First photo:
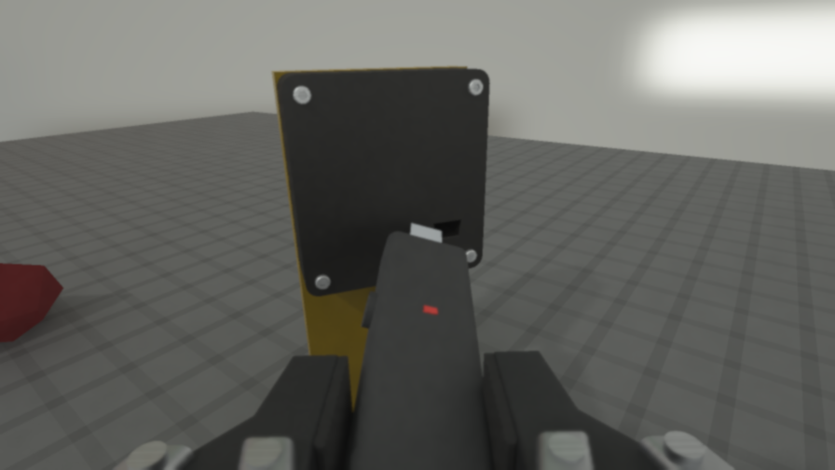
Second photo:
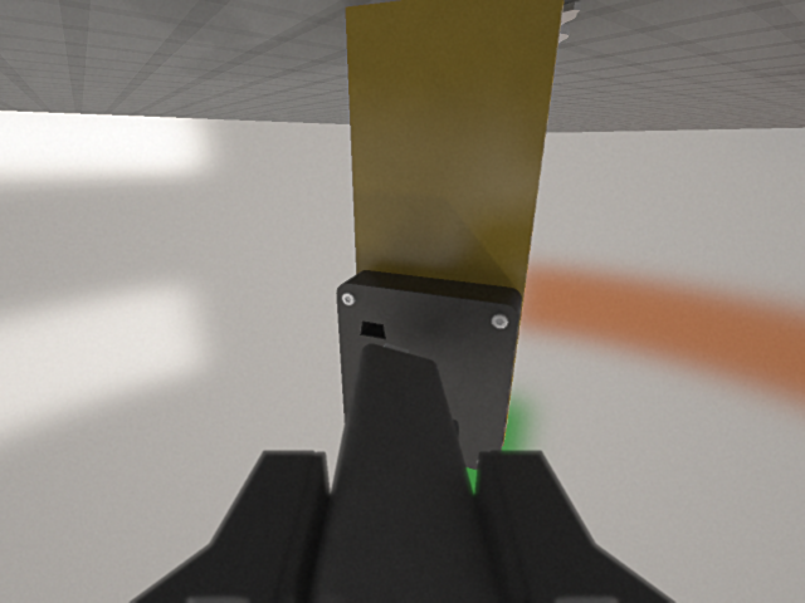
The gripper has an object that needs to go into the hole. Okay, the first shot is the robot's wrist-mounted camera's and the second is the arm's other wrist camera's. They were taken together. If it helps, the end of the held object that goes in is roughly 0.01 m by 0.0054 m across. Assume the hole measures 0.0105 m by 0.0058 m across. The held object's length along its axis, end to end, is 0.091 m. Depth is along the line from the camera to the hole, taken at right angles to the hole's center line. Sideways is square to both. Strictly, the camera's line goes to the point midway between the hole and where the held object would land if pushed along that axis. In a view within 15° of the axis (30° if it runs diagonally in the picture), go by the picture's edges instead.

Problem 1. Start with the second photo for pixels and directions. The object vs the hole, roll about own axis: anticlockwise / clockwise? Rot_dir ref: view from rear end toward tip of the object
Clockwise
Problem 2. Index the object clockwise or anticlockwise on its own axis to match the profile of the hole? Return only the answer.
Anticlockwise
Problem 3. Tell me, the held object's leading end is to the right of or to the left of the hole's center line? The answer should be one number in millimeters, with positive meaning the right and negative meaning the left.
11
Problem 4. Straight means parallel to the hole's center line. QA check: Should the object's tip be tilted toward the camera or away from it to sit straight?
The tip should be tilted 19° toward the camera.
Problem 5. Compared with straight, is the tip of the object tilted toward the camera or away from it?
The tip is tilted 19° away from the camera.
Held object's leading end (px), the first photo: (424, 233)
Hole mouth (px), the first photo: (447, 229)
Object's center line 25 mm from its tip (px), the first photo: (422, 278)
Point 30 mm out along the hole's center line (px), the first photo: (489, 264)
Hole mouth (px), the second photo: (372, 329)
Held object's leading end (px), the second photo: (395, 353)
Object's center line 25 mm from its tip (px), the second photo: (396, 387)
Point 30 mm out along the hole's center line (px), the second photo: (331, 371)
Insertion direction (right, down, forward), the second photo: [0.34, -0.35, 0.87]
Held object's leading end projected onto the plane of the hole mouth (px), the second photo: (402, 343)
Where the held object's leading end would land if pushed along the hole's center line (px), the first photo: (415, 225)
